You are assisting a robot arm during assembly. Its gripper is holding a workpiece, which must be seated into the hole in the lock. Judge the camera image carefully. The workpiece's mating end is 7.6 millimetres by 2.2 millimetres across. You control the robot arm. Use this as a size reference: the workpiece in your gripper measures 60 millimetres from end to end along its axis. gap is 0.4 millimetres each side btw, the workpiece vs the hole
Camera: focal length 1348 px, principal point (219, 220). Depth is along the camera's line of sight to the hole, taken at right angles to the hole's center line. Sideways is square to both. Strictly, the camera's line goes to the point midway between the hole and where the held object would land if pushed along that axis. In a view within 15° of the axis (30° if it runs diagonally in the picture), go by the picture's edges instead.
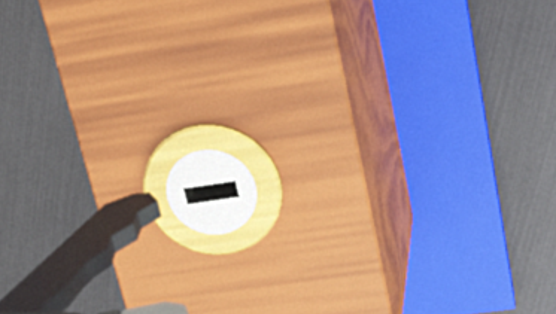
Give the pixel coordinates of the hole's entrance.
(211, 192)

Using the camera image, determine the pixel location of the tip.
(143, 200)

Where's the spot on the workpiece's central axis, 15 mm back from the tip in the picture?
(89, 252)

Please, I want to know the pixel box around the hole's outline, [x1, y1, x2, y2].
[182, 179, 240, 205]

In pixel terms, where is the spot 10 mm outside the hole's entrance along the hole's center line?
(198, 220)

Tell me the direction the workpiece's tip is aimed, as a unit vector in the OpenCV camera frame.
[0.37, -0.42, 0.83]

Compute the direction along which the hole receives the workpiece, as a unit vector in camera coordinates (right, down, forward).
[0.17, -0.41, 0.89]

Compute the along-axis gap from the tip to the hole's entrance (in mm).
30.8

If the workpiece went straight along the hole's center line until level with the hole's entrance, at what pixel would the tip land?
(190, 116)

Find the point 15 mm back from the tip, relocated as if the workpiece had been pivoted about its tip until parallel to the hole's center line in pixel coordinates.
(114, 252)

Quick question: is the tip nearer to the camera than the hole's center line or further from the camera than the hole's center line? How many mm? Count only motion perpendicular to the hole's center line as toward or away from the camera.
9.5 mm nearer

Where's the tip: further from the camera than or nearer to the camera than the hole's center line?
nearer

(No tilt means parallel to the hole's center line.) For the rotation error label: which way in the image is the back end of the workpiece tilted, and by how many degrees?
Left, 10°

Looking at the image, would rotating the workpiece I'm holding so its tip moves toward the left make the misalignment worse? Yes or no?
No

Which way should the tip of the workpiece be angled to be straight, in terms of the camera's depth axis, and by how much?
Away from the camera, 7°
